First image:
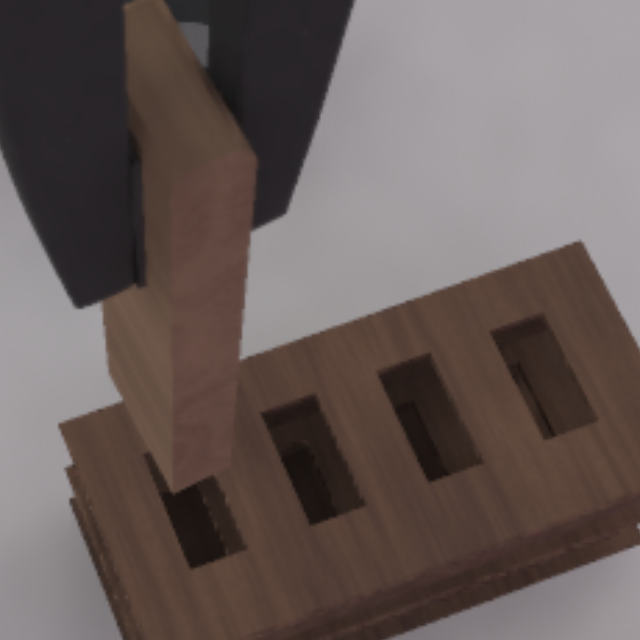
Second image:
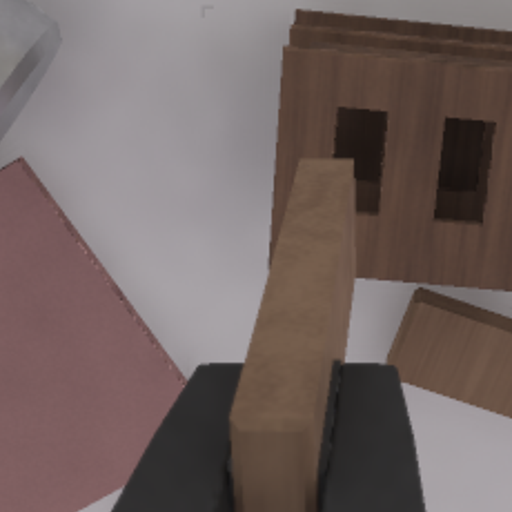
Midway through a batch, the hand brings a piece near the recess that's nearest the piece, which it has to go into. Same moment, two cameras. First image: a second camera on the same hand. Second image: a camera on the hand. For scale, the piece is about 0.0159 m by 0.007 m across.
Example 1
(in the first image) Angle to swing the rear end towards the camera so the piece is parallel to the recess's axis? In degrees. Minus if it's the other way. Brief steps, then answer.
Tip at (168, 422)
50 mm back along its center line: (165, 206)
If it were straight, that would be at (172, 185)
The difference has a component of 21.1 px closer to the camera
At about 10.56 px/mm, that's 21.1 / 10.56 = 2.0 mm
Its rear end leans asin(2.0 / 50) = 2° that way, so its tip points farther from the camera
=> -2
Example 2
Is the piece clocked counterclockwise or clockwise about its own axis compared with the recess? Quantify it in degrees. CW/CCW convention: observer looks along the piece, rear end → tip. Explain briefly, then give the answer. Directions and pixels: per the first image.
Across its tip, its midline runs from (147, 432) to (189, 412)
Matched to the recess, that would run from (146, 430) to (190, 414)
So it's rolled about 6° counterclockwise
=> 6 deg counterclockwise
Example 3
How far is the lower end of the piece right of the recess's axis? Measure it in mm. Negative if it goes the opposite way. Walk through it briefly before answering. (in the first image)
Tip at (168, 422), recess at (194, 501)
Gap along the axis ≈ 26.4 mm
Pushed straight in, it lands at (167, 505)
Its miss has a component of 27.2 px left
Scale that way ≈ 7.94 px/mm
Offset = 27.2 / 7.94 = 3.4 mm
=> -3.4
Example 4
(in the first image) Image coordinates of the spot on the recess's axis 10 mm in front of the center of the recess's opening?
(196, 472)
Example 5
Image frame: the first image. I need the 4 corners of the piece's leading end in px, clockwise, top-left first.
(119, 379), (161, 360), (219, 465), (176, 486)
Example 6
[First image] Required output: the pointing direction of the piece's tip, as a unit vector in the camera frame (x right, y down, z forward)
[0.02, 0.31, 0.95]
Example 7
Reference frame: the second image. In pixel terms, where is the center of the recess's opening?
(358, 162)
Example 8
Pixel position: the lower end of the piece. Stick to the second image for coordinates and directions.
(328, 214)
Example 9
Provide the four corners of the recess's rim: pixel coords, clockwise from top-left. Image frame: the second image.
(337, 106), (389, 111), (378, 216), (328, 211)
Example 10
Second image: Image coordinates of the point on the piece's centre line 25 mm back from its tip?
(314, 292)
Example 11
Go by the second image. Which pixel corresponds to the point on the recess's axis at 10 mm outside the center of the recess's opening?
(356, 182)
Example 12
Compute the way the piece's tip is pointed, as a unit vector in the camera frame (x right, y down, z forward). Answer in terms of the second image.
[-0.01, -0.40, 0.92]
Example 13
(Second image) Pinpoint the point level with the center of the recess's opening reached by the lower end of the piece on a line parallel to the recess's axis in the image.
(336, 155)
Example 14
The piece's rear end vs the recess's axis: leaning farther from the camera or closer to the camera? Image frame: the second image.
Farther
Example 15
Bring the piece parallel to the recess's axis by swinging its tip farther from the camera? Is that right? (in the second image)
Yes
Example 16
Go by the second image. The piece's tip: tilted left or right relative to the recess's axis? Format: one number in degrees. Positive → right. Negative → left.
+1
